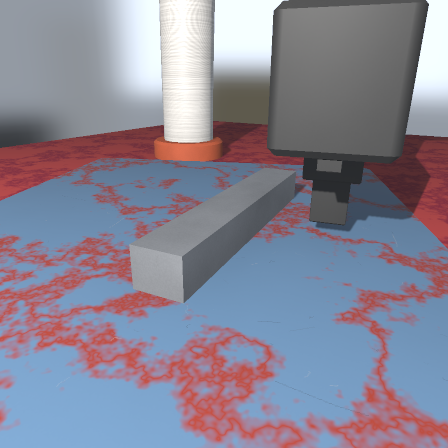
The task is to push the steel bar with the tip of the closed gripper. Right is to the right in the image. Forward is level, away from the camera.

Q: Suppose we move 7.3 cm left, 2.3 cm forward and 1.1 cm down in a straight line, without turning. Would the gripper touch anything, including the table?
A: Yes.
